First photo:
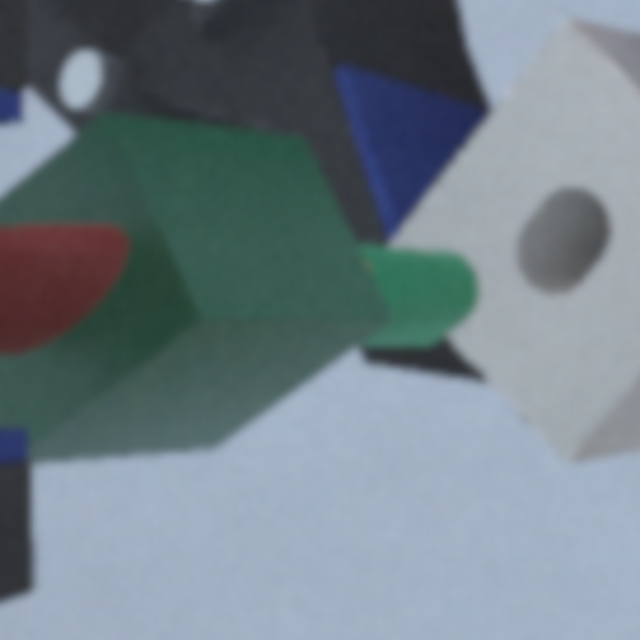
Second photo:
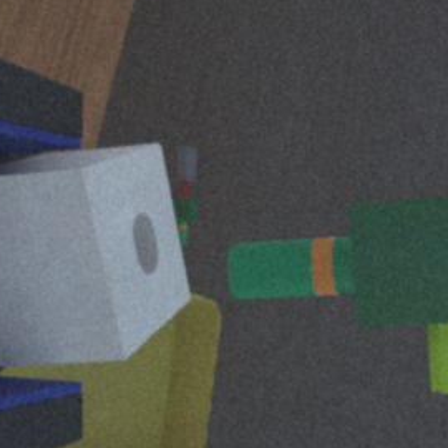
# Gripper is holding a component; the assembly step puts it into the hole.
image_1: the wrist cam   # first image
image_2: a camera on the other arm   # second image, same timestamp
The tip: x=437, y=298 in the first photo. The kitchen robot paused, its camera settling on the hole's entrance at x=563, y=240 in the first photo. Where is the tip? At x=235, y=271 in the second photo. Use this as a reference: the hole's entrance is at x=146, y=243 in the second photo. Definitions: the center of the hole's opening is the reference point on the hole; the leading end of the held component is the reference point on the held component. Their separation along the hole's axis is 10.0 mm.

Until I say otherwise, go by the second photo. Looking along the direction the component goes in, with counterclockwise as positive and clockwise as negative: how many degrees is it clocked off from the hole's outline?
-16°
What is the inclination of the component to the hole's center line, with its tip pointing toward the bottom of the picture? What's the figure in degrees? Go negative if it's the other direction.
-1
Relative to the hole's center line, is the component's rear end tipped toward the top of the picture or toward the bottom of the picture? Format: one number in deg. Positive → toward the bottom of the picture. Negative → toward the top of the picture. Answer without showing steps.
1
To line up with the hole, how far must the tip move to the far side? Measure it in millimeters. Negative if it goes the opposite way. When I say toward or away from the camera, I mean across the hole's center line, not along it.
-1.5
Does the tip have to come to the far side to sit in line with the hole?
no
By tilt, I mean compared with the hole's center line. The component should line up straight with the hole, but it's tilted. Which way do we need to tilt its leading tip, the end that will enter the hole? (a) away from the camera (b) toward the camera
b
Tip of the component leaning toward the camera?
No
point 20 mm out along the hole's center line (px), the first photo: x=373, y=238
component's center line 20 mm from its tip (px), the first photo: x=197, y=293
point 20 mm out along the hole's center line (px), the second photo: x=311, y=230
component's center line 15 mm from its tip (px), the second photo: x=359, y=264
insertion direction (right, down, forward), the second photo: [-0.99, 0.07, 0.13]
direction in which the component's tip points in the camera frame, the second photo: [-0.98, 0.05, 0.17]
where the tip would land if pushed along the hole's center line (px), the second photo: x=154, y=277
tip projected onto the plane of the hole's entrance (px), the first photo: x=527, y=295
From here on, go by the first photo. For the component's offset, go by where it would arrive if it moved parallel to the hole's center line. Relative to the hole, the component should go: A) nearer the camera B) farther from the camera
A
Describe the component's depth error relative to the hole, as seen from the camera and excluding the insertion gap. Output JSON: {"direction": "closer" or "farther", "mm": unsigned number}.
{"direction": "farther", "mm": 2.6}
